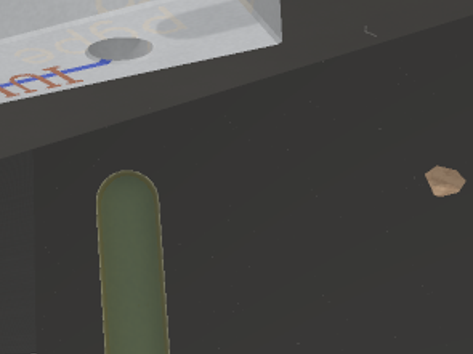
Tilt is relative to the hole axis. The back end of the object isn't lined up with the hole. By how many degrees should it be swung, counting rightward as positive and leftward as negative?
-2°
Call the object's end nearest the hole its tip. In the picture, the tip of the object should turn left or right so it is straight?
right
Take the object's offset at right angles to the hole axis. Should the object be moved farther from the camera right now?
Yes
